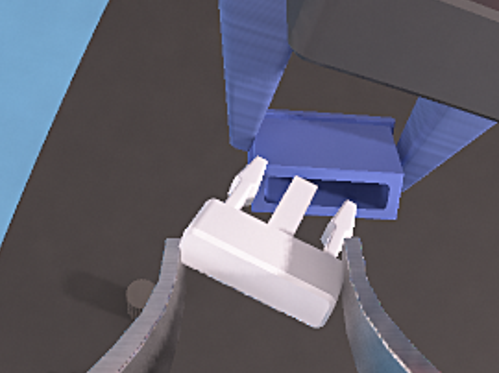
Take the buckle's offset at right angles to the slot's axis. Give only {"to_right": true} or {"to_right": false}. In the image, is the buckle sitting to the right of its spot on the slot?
{"to_right": false}
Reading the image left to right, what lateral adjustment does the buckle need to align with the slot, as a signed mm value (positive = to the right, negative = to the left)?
+6.5 mm
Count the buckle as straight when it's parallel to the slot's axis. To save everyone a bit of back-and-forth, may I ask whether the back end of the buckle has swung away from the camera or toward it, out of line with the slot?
Toward
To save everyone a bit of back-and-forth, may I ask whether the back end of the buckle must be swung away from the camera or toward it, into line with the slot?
Away
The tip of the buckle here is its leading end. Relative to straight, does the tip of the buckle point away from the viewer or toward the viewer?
away
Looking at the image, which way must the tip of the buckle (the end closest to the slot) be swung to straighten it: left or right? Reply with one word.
left
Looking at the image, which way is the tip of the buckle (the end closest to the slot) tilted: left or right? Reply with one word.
right
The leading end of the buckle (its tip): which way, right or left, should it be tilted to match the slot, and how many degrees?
Left, 15°
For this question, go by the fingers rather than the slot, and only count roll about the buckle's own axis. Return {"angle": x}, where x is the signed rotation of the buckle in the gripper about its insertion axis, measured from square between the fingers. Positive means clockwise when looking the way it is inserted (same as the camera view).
{"angle": 21}
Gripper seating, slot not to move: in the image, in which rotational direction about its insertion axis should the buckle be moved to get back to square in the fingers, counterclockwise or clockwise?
Counterclockwise
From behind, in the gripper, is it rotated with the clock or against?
with
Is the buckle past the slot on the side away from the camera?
No
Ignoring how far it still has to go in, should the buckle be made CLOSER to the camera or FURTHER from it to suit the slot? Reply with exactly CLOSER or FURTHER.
FURTHER
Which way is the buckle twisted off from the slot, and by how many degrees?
Clockwise, 17°
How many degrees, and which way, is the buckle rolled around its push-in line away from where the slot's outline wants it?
17° clockwise.
